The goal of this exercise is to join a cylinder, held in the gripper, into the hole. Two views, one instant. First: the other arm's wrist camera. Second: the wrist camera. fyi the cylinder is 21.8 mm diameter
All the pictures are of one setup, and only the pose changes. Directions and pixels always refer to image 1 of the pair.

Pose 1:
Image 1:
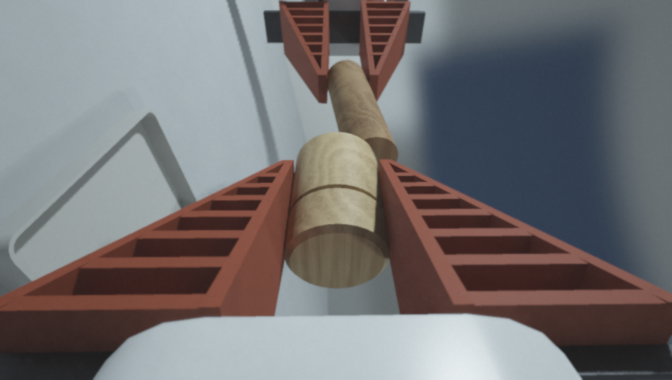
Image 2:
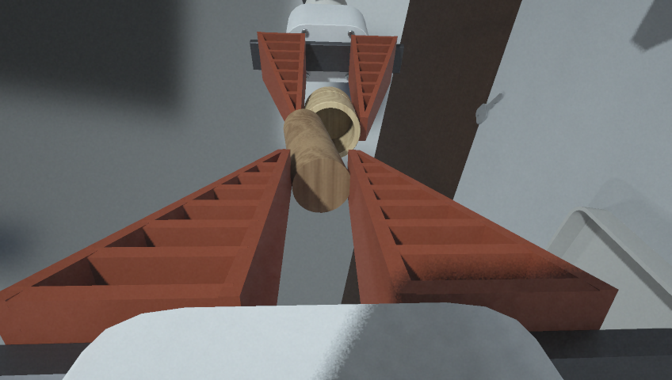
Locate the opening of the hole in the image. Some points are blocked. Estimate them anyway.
(336, 165)

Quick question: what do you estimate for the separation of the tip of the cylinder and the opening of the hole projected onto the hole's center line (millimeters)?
1.6 mm

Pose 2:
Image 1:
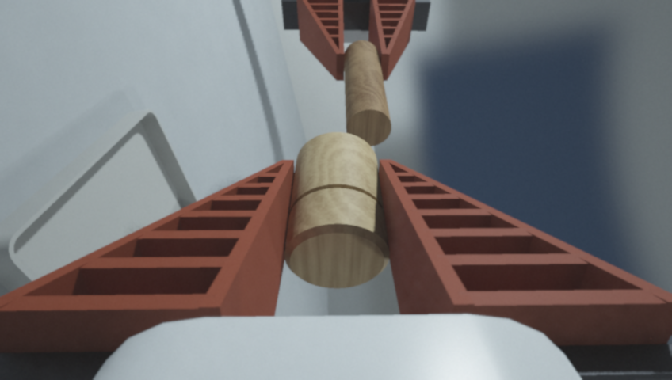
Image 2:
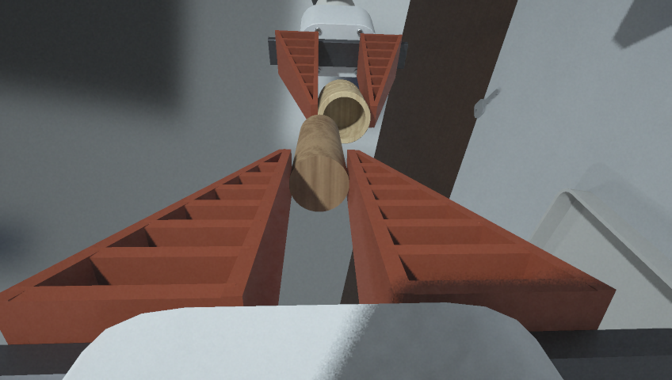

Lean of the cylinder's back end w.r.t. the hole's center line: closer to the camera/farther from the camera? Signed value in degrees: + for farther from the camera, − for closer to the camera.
-2.8

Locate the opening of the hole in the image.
(336, 165)

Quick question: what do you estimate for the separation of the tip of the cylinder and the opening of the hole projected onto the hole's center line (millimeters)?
29.3 mm
